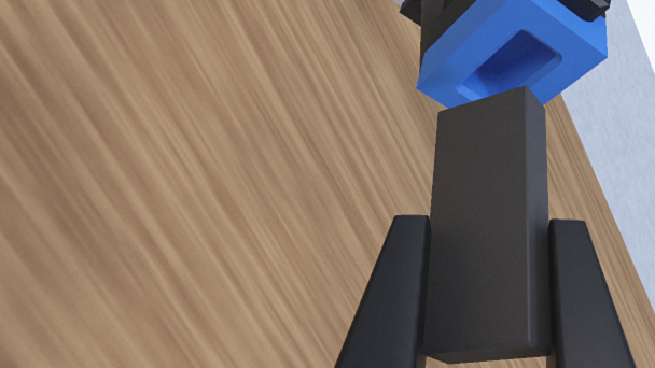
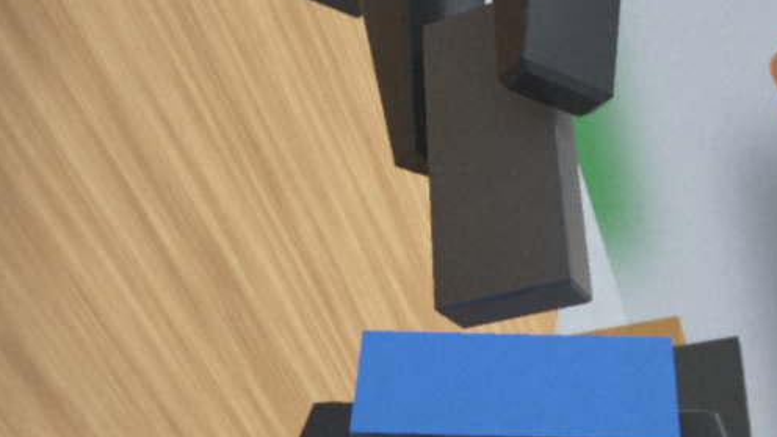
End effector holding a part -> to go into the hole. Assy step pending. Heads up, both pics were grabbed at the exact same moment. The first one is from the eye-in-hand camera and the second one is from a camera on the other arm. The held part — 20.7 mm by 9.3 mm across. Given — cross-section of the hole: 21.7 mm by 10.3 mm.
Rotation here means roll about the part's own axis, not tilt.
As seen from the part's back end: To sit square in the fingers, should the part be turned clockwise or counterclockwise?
clockwise

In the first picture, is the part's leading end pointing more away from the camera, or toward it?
away

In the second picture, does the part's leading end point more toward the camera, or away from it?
toward

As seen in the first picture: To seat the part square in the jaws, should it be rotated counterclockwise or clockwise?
clockwise

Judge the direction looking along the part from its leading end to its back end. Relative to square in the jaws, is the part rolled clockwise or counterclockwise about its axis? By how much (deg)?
29° clockwise

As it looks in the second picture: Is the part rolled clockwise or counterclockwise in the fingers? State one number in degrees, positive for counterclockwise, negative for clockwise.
-29
